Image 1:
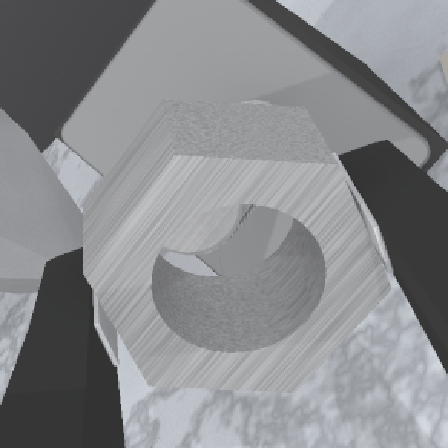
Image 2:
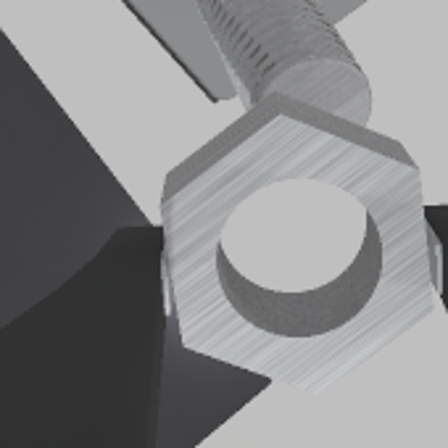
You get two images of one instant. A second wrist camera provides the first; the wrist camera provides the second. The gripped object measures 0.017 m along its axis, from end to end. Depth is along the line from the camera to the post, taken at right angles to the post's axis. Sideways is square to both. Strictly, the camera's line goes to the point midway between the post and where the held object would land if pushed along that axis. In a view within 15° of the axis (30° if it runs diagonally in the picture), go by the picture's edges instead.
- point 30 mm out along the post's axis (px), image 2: [379, 229]
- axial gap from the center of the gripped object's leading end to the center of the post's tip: 25.3 mm
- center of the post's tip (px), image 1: [184, 198]
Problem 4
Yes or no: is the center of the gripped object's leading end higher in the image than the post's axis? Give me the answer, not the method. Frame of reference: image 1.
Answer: yes
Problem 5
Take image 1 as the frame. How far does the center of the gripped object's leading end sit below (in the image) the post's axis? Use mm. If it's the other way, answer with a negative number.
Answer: -3.6
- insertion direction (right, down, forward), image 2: [-0.30, -0.60, 0.74]
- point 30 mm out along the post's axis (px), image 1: [134, 239]
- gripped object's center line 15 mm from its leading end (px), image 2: [298, 254]
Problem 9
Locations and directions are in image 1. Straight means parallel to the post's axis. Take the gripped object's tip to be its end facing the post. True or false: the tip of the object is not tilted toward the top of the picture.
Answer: False
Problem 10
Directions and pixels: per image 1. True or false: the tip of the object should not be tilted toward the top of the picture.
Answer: True
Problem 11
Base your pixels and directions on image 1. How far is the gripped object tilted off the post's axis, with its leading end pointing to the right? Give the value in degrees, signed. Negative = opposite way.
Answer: -19
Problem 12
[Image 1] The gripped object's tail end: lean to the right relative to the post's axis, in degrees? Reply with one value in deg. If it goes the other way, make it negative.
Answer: +19
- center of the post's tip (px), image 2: [315, 113]
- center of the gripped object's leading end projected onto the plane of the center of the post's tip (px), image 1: [248, 180]
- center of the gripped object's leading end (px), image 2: [292, 221]
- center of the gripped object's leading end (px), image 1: [218, 211]
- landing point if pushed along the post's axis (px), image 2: [247, 123]
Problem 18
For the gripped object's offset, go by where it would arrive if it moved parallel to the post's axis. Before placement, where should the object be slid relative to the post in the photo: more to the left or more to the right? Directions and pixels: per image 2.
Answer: It should be slid more to the right.
